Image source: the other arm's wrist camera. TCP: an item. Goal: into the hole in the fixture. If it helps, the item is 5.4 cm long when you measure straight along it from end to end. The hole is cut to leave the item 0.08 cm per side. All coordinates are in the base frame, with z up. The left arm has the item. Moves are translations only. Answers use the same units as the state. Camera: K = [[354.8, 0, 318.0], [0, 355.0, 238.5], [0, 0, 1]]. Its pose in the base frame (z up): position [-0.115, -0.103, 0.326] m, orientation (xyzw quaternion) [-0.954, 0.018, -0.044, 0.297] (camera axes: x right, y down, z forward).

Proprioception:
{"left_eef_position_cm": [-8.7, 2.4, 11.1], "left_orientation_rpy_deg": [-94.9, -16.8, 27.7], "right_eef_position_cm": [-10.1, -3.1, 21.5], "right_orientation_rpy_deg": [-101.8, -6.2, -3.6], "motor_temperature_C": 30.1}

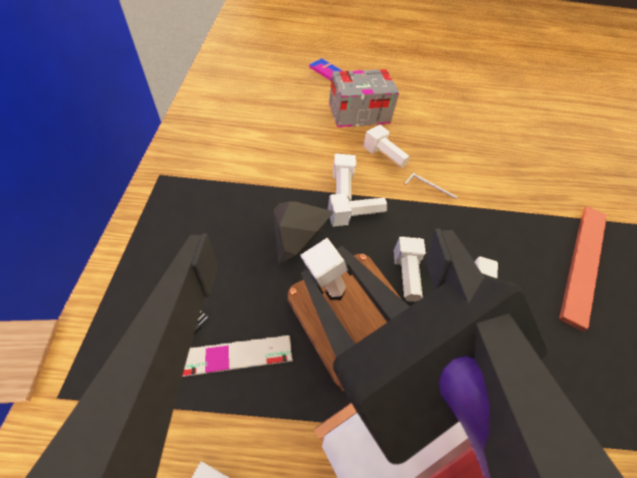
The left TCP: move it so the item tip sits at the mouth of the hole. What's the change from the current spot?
[0.0, 0.1, -0.9]
